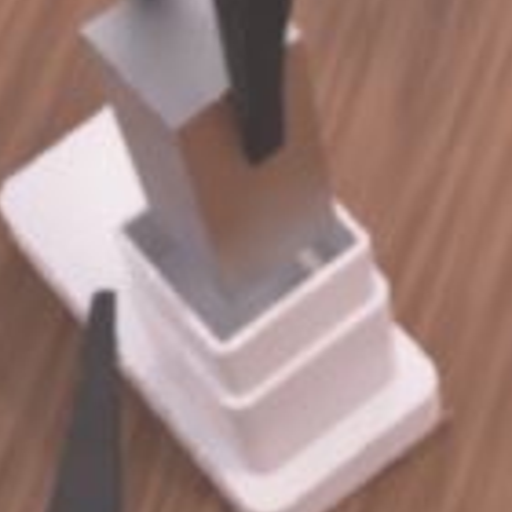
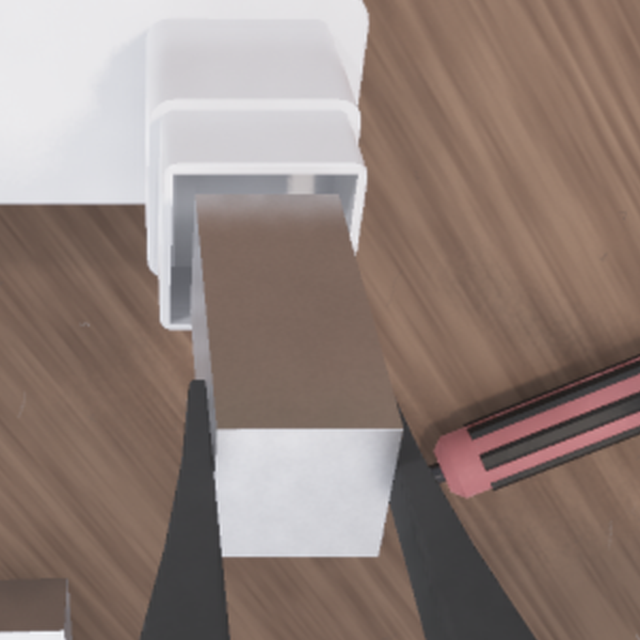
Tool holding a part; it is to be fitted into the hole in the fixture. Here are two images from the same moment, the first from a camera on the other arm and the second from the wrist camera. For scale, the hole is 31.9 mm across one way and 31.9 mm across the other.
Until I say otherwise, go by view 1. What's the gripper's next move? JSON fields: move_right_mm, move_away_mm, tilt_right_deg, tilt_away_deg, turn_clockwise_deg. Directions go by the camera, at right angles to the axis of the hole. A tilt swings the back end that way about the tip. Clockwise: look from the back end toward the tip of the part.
{"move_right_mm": -1.6, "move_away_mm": -0.7, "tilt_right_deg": 0, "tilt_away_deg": 0, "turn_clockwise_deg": 0}
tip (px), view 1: (242, 219)
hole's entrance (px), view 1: (238, 234)
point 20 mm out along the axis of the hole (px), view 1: (222, 181)
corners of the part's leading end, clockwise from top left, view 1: (150, 215), (255, 137), (338, 224), (230, 305)
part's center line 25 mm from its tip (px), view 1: (223, 150)
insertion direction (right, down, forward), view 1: [0.20, 0.42, 0.88]
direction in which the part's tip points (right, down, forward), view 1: [0.20, 0.42, 0.88]
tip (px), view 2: (261, 254)
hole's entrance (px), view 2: (259, 252)
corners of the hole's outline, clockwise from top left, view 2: (173, 173), (358, 173), (337, 323), (169, 323)
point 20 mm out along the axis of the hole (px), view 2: (270, 317)
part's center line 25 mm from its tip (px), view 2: (275, 339)
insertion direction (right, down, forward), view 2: [-0.01, -0.64, 0.77]
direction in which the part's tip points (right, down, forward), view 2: [-0.01, -0.64, 0.77]
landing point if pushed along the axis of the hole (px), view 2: (259, 244)
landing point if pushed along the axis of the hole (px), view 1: (245, 229)
